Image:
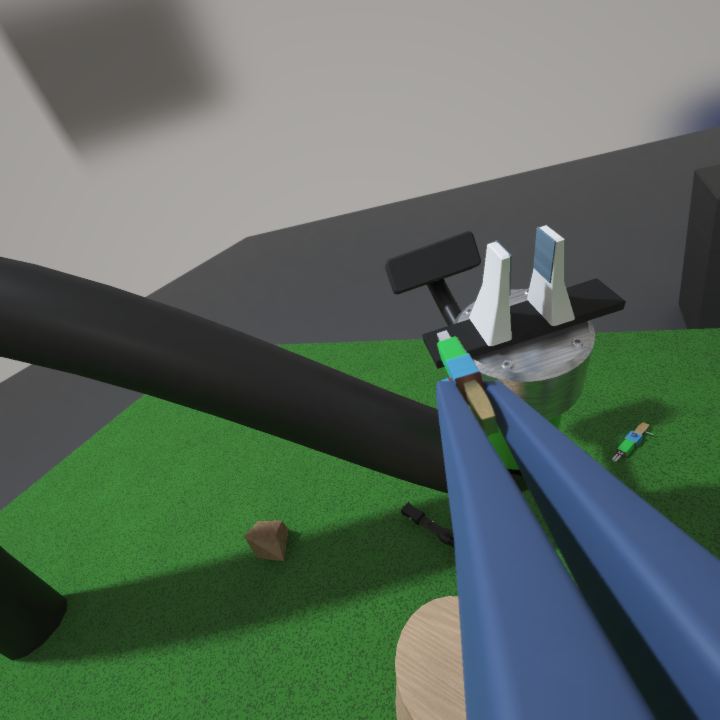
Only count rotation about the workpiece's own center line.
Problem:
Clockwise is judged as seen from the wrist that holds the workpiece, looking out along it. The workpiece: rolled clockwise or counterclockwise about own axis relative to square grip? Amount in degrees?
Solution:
19° counterclockwise
